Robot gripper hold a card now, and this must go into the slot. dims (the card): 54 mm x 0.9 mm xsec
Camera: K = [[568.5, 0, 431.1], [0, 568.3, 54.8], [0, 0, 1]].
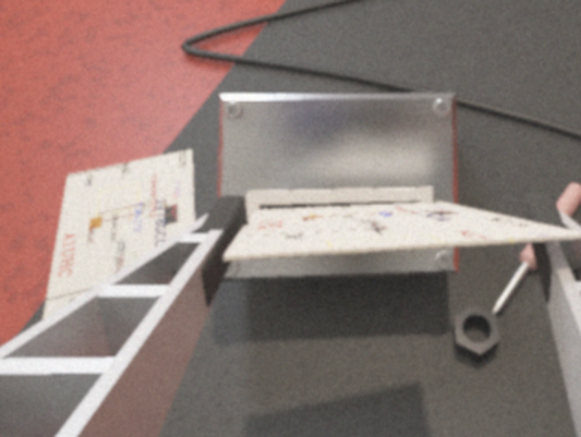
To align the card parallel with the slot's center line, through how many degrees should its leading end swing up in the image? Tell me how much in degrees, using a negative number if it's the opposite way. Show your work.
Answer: Leading end at (352, 207)
50 mm back along its center line: (379, 223)
If it were straight, that would be at (339, 247)
The difference has a component of 22.8 px up in the image
At about 4.98 px/mm, that's 22.8 / 4.98 = 4.6 mm
Its tail end leans asin(4.6 / 50) = 5° that way, so its leading end points down in the image
So: 5
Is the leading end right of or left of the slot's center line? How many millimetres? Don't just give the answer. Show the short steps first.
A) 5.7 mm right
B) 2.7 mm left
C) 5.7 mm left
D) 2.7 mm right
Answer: Leading end at (352, 207), slot at (341, 207)
Gap along the axis ≈ 36.3 mm
Pushed straight in, it lands at (357, 190)
Its miss has a component of 16.2 px right
Scale that way ≈ 2.85 px/mm
Offset = 16.2 / 2.85 = 5.7 mm
So: A
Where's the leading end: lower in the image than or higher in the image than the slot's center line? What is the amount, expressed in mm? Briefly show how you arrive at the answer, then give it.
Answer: Leading end at (352, 207), slot at (341, 207)
Gap along the axis ≈ 36.3 mm
Pushed straight in, it lands at (357, 190)
Its miss has a component of 16.7 px up in the image
Scale that way ≈ 2.88 px/mm
Offset = 16.7 / 2.88 = 5.8 mm
So: higher, 5.8 mm
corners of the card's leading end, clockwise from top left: (260, 209), (437, 202), (437, 205), (260, 213)
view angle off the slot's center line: 10 deg
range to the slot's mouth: 21.0 cm
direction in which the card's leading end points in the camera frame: [-0.25, 0.19, 0.95]
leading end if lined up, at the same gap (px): (332, 228)
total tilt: 11 deg
